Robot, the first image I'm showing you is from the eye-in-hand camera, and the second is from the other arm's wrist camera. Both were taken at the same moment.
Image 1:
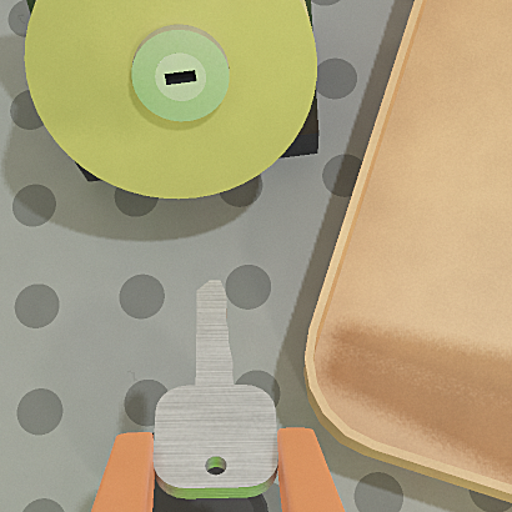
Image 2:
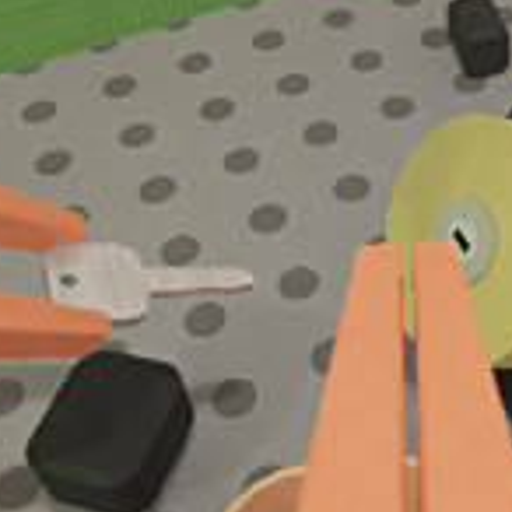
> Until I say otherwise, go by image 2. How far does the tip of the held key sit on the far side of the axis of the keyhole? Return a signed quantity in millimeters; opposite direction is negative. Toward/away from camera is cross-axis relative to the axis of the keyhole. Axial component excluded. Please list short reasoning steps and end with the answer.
Image 2: tip at (250, 282), keyhole at (461, 240)
Image 1: tip at (215, 284), keyhole at (180, 77)
Let g be the gap along the axis, d the offset away from image 2's camera, and s the offset downward in image 2
s ≈ 15.6 mm
In image 2 it looks 55.4 mm out along the axis: 0.74 g + 0.67 d - 0.02 s = 55.4
In image 1 it looks 8.8 mm across the axis (right is positive): -0.61 d + 0.79 s = 8.8
Solving: g = 70.1 mm, d = 5.8 mm
Answer: +5.8
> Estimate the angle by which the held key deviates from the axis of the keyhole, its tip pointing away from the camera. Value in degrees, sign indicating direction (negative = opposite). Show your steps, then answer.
Tip at (250, 282)
50 mm back along its center line: (58, 285)
If it were straight, that would be at (65, 275)
The difference has a component of 6.8 px further from the camera
At about 1.61 px/mm, that's 6.8 / 1.61 = 4.2 mm
Its rear end leans asin(4.2 / 50) = 5° that way, so its tip points nearer to the camera
Answer: -5
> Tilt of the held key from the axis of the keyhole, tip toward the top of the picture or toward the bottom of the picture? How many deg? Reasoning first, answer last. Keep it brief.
Tip at (250, 282)
50 mm back along its center line: (58, 285)
If it were straight, that would be at (65, 275)
The difference has a component of 11.3 px toward the bottom of the picture
At about 4.28 px/mm, that's 11.3 / 4.28 = 2.6 mm
Its rear end leans asin(2.6 / 50) = 3° that way, so its tip points toward the top of the picture
Answer: 3° up
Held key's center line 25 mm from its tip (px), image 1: (215, 372)
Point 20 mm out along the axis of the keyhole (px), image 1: (179, 114)
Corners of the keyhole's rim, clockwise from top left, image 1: (164, 73), (195, 69), (196, 81), (166, 85)
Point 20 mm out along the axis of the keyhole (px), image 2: (412, 236)
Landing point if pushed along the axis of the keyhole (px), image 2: (445, 290)
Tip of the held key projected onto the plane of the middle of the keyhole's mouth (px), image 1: (210, 125)
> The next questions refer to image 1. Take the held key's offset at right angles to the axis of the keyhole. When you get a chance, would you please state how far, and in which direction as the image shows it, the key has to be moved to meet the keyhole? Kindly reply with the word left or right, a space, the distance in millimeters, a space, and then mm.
left 8.2 mm
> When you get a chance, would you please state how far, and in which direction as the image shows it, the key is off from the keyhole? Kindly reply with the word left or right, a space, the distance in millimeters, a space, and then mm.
right 8.2 mm
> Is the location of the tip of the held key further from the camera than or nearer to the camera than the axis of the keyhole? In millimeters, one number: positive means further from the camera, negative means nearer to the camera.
+14.5
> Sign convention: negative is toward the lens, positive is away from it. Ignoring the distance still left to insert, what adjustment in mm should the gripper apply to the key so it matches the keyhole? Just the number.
-14.5
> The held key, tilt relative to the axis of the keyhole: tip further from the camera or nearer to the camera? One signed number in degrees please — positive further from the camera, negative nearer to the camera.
-6
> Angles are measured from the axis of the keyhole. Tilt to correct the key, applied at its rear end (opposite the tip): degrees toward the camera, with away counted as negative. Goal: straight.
6°
